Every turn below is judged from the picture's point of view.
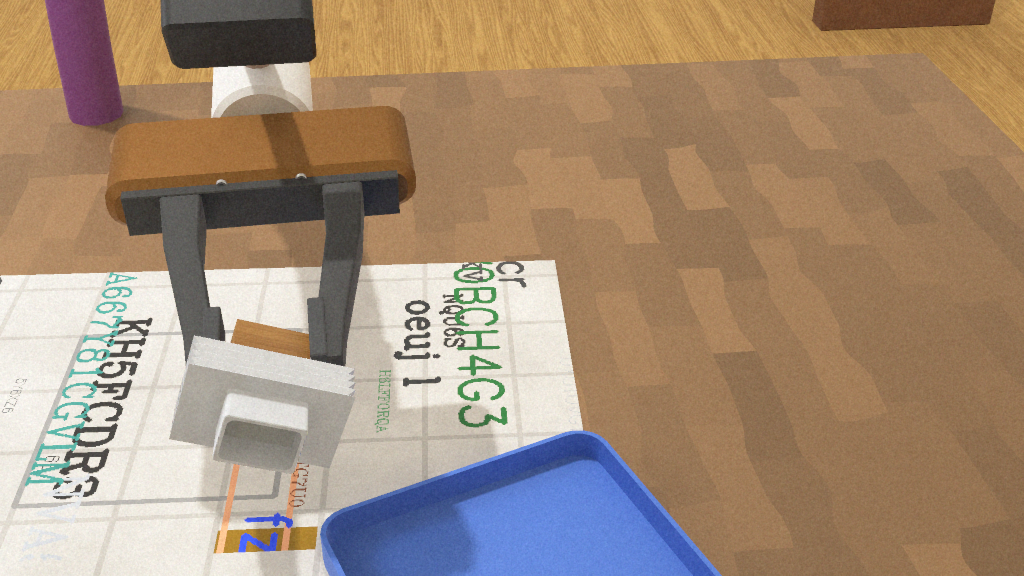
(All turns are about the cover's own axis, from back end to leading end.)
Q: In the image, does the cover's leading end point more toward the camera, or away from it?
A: Toward

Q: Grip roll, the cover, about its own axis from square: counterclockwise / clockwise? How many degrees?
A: 20° clockwise
